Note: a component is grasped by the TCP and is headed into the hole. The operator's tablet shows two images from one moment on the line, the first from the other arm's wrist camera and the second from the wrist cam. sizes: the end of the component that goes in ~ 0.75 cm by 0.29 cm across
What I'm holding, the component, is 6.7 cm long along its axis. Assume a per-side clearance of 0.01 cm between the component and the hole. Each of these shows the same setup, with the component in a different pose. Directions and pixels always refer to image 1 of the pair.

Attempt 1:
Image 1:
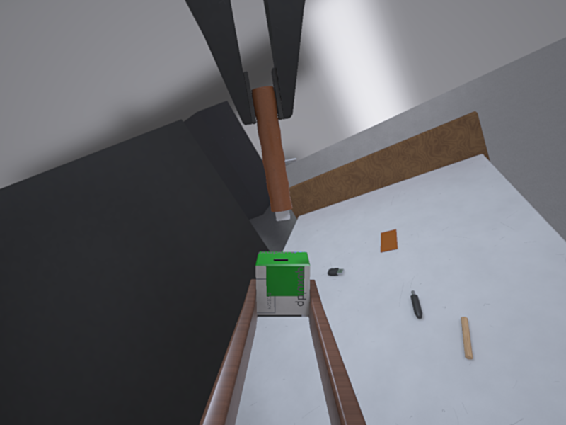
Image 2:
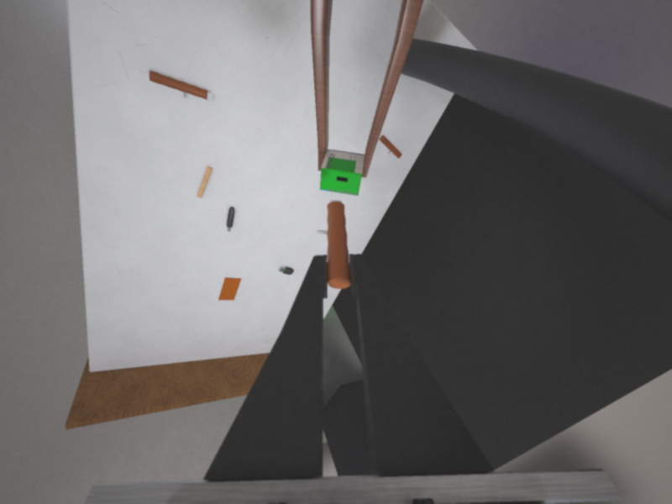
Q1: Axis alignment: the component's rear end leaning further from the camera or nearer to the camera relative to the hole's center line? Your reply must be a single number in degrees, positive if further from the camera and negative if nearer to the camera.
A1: 0

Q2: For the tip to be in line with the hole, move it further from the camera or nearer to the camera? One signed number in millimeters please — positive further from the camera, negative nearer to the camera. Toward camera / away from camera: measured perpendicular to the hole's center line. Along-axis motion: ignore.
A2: -4.5

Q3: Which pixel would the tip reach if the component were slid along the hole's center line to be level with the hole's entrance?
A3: (283, 256)

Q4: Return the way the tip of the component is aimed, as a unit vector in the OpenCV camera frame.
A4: [0.16, 0.96, 0.24]

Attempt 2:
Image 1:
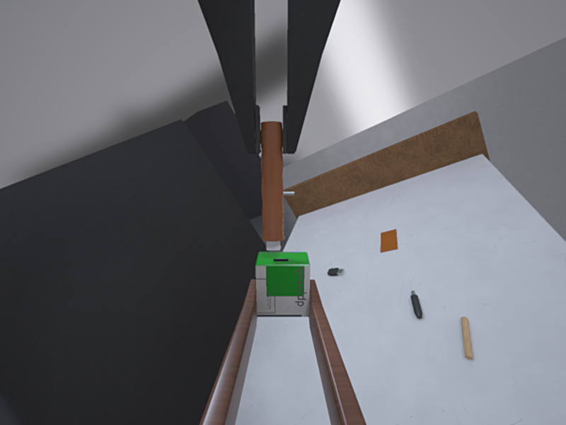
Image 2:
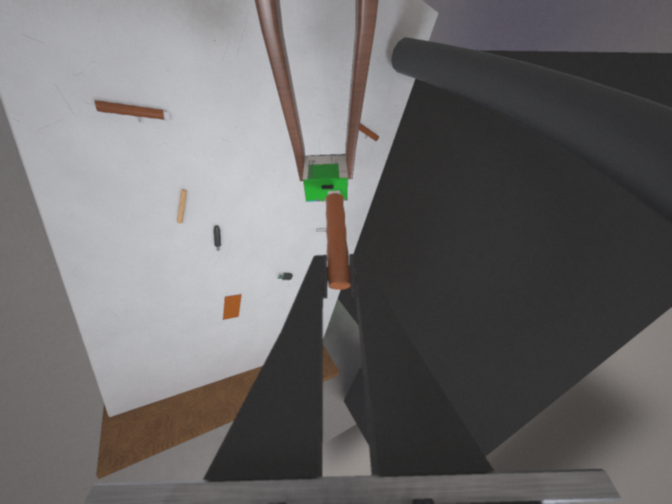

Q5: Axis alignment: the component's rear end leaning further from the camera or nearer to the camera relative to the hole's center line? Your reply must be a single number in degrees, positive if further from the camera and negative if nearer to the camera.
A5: 6

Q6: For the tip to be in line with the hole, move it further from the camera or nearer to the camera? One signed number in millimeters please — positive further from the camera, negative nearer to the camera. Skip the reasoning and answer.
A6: -0.3

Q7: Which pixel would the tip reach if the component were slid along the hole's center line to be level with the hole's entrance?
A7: (273, 259)

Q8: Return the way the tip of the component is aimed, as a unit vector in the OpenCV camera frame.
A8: [0.01, 0.99, 0.14]
